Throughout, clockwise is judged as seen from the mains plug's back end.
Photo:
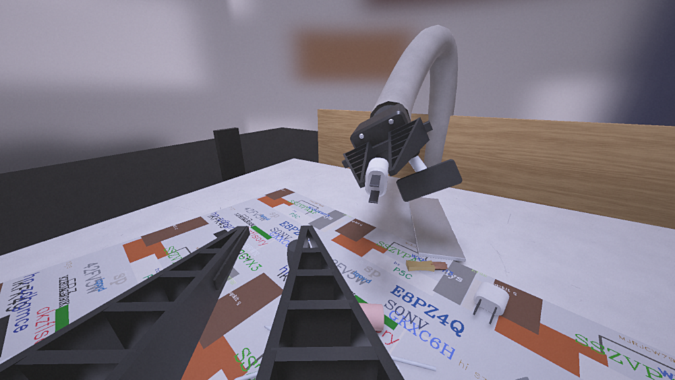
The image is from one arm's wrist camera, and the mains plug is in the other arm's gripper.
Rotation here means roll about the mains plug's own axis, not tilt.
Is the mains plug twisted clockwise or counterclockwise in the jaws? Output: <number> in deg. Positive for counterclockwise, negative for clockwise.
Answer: 29
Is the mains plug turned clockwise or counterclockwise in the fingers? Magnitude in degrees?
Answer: 29° counterclockwise
